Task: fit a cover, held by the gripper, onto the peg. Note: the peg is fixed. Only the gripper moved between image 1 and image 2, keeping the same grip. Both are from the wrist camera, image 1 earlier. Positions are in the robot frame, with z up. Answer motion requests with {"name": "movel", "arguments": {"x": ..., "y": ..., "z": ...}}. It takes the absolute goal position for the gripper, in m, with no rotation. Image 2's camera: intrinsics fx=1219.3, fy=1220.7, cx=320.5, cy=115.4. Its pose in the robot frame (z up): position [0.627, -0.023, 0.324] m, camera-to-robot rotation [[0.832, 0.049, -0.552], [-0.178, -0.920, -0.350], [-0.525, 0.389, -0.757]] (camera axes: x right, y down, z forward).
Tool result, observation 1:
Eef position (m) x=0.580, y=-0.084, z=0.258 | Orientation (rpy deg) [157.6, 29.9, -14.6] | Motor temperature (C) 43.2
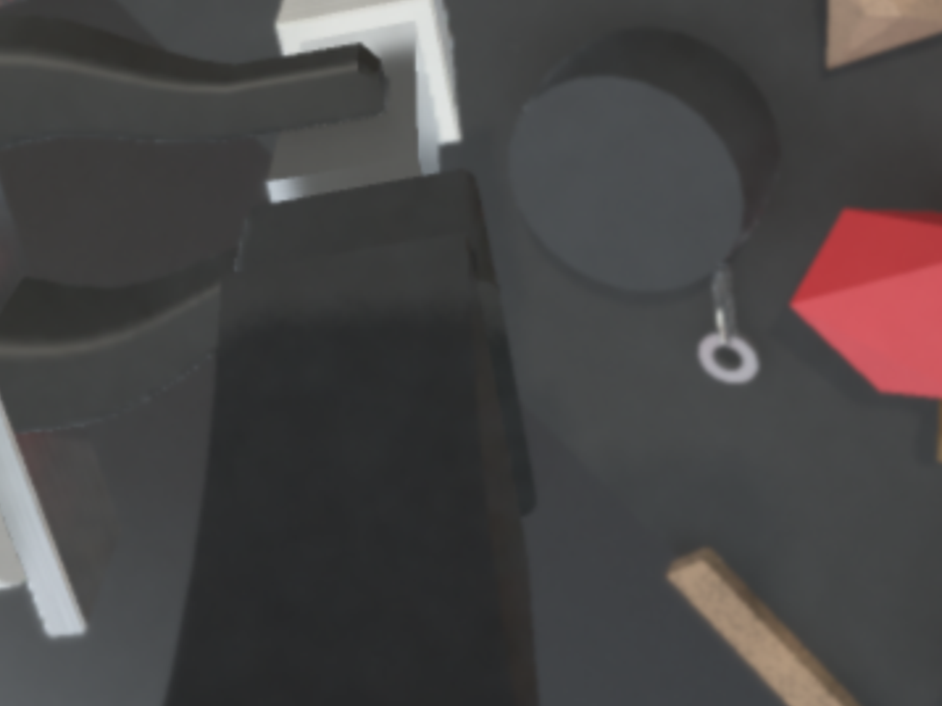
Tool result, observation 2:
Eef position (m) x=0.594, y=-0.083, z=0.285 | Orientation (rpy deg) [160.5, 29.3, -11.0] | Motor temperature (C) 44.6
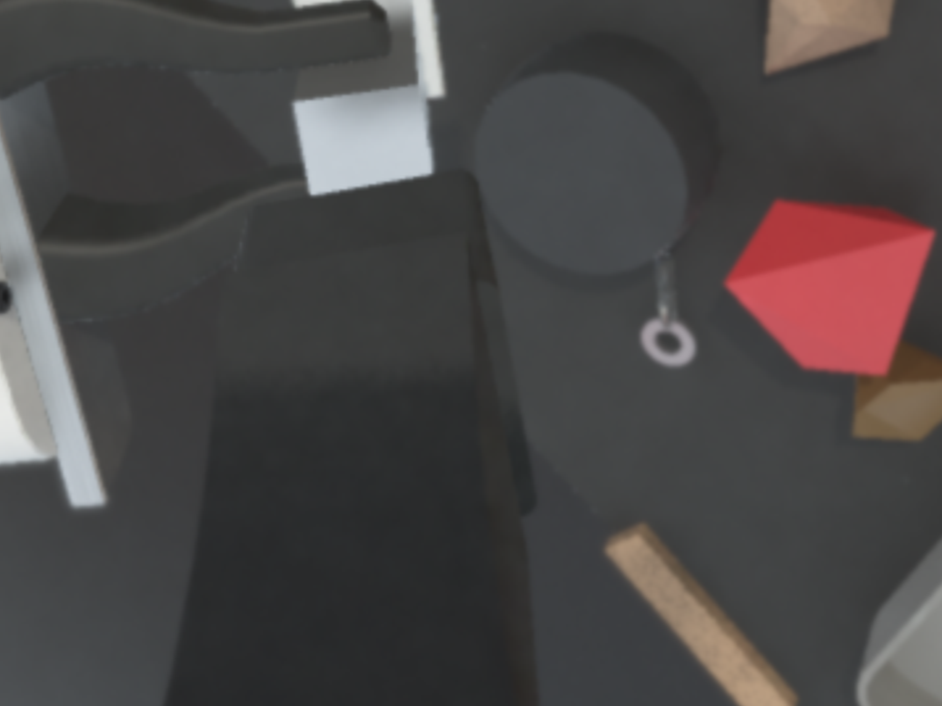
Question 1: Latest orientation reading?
[160.5, 29.3, -11.0]
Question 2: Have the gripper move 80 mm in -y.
{"name": "movel", "arguments": {"x": 0.594, "y": -0.163, "z": 0.285}}
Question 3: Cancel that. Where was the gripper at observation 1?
x=0.580, y=-0.084, z=0.258
